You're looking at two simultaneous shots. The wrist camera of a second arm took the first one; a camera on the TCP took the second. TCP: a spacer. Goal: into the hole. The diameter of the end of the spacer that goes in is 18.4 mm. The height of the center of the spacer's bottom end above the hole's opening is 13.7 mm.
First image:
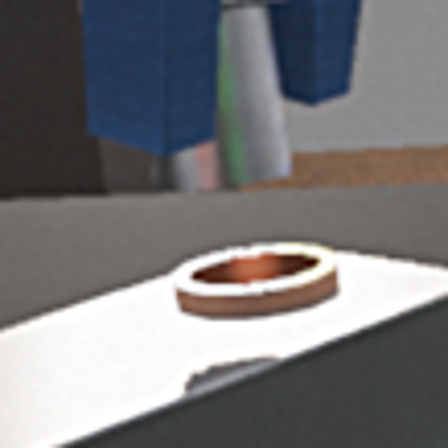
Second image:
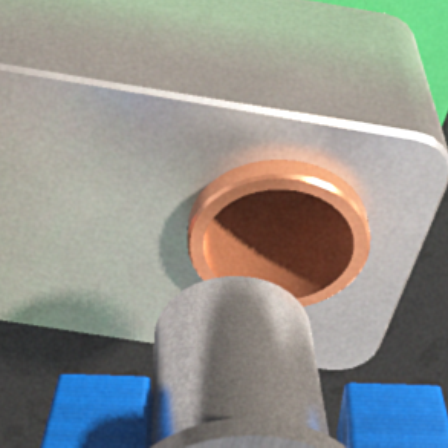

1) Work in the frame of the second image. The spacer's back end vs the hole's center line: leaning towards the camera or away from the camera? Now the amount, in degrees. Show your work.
Leading end at [232, 336]
10 mm back along its center line: [237, 403]
If it were straight, that would be at [232, 408]
The difference has a component of 4.2 px towards the camera
At about 6.0 px/mm, that's 4.2 / 6.0 = 0.7 mm
Its back end leans asin(0.7 / 10) = 4° that way, so its leading end points away from the camera
Answer: Towards, 4°
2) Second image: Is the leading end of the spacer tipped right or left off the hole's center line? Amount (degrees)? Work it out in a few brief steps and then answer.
Leading end at [232, 336]
10 mm back along its center line: [237, 403]
If it were straight, that would be at [232, 408]
The difference has a component of 5.2 px right
At about 9.23 px/mm, that's 5.2 / 9.23 = 0.6 mm
Its back end leans asin(0.6 / 10) = 3° that way, so its leading end points left
Answer: Left, 3°
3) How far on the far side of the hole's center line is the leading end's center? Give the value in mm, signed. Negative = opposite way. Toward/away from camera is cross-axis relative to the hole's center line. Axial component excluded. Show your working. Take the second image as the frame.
The second image: leading end at [232, 336], hole at [278, 247]
The first image: leading end at [223, 181], hole at [254, 268]
Let g be the gap along the axis, d the offset away from the second image's camera, and s the offset to the right in the second image
s ≈ -5.9 mm
In the second image it looks 10.1 mm out along the axis: 0.69 g + 0.73 d + 0.02 s = 10.1
In the first image it looks 12.0 mm out along the axis: 0.97 g - 0.15 d + 0.19 s = 12.0
Solving: g = 13.7 mm, d = 1.1 mm
Answer: 1.1
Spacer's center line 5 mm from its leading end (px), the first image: [218, 144]
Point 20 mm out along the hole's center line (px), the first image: [236, 126]
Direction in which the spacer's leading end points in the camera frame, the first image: [0.15, 0.99, 0.09]
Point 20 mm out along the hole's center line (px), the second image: [285, 373]
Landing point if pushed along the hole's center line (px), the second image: [232, 254]
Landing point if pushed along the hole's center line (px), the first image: [236, 280]
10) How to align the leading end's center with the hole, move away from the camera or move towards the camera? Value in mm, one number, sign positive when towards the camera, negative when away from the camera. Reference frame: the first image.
-5.3
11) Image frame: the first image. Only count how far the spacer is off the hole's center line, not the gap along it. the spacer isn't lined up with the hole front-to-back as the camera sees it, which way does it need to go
back, away from the camera
